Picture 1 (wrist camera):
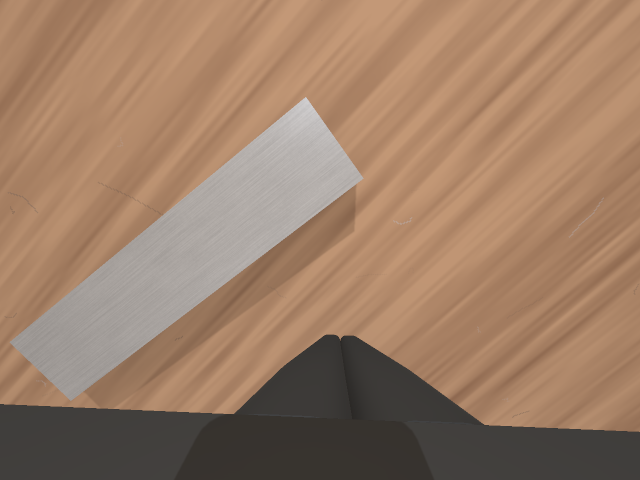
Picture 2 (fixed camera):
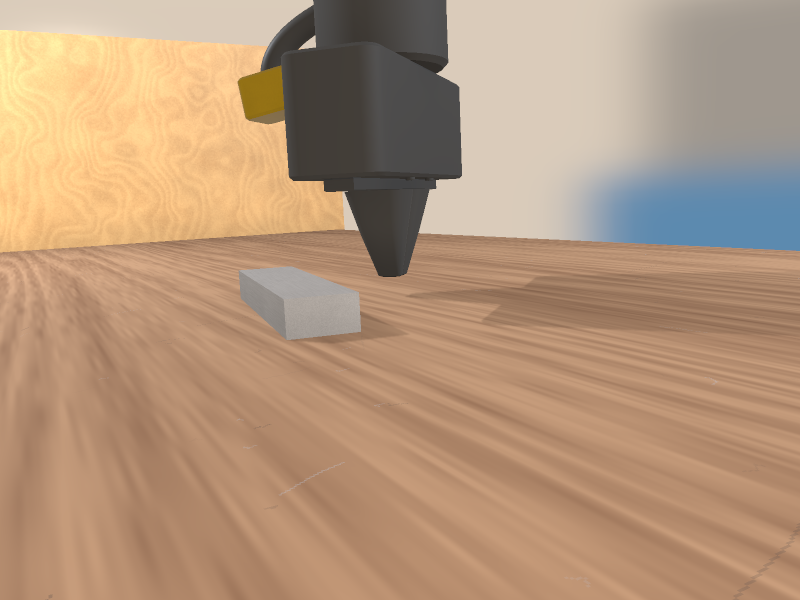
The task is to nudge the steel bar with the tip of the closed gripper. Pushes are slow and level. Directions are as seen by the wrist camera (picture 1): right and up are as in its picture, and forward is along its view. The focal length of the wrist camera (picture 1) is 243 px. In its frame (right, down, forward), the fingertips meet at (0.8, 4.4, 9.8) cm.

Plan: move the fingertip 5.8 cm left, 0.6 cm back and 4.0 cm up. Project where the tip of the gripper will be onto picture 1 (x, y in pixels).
(185, 250)

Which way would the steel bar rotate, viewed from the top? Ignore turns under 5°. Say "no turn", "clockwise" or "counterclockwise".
counterclockwise
